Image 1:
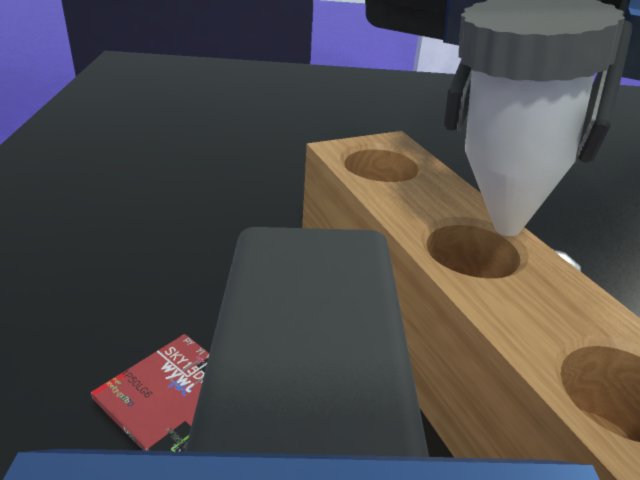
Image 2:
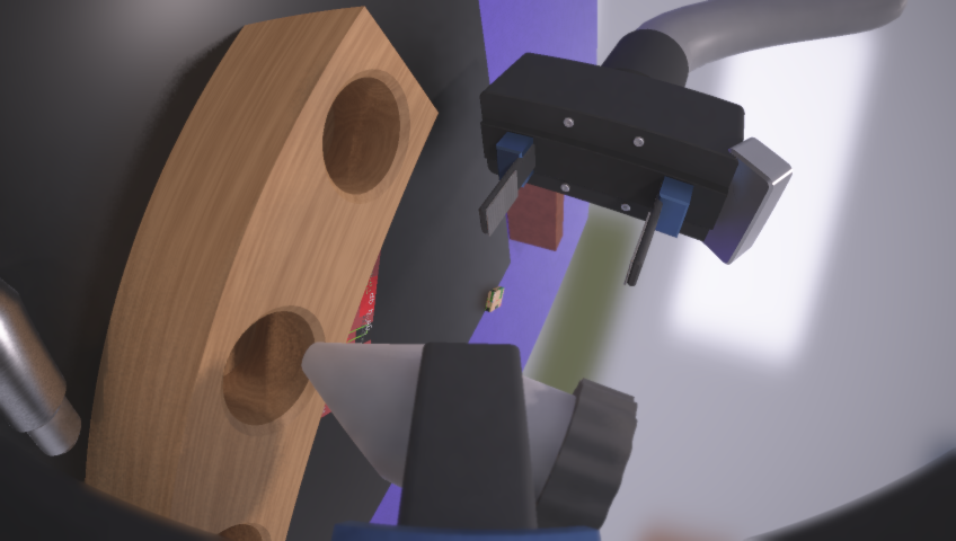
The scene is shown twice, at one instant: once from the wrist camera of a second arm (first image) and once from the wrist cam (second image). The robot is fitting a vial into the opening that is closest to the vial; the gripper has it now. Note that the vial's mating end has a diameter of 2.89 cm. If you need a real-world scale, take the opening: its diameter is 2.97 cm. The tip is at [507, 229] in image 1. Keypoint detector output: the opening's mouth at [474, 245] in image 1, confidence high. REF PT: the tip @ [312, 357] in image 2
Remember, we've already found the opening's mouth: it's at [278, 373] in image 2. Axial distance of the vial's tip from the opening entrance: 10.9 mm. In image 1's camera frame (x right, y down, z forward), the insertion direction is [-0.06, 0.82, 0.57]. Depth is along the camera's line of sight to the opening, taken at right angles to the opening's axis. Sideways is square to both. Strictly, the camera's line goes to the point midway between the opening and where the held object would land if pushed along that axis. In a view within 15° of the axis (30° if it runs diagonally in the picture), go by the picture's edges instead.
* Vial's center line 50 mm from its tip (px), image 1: [532, 62]
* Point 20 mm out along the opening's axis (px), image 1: [488, 190]
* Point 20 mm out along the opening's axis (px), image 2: [341, 411]
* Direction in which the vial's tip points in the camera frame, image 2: [-0.91, -0.34, 0.25]
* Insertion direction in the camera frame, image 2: [-0.90, -0.26, 0.36]
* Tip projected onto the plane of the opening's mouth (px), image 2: [279, 339]
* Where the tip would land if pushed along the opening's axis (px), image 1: [498, 258]
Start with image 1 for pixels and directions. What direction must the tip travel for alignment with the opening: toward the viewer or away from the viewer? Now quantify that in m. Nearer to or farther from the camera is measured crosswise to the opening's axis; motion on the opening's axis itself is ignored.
Away, 0.0035 m
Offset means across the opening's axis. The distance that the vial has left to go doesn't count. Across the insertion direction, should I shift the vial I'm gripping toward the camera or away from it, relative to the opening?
I should shift it away from the camera.
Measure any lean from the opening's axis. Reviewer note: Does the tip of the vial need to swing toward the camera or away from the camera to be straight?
The tip needs to swing 3° toward the camera.
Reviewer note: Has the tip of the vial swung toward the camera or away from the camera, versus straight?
The tip has swung 3° away from the camera.
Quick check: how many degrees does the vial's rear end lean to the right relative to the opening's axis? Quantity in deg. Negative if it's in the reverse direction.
-7
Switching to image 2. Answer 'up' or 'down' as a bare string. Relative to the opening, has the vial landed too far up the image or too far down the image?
up
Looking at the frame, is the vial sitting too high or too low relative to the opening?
Too high
